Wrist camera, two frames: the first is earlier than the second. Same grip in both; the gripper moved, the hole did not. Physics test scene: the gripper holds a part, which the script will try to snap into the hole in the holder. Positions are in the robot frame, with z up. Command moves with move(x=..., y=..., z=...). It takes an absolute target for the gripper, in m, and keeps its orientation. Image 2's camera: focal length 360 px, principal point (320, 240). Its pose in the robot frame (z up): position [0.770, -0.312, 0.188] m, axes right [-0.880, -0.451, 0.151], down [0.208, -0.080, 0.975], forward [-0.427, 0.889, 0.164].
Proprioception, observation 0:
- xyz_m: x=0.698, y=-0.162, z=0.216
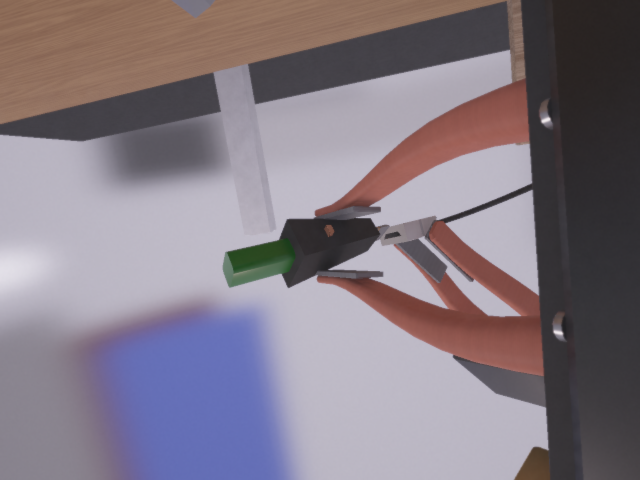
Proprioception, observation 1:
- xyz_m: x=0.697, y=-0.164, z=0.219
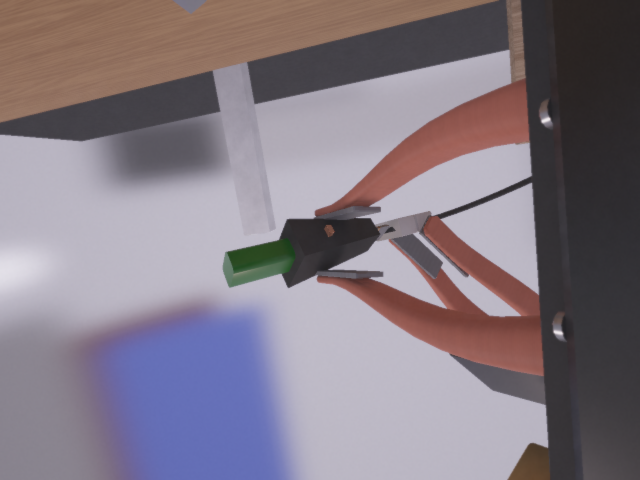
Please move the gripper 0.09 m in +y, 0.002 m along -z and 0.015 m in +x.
move(x=0.712, y=-0.074, z=0.217)
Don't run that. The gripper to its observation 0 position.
move(x=0.698, y=-0.162, z=0.216)
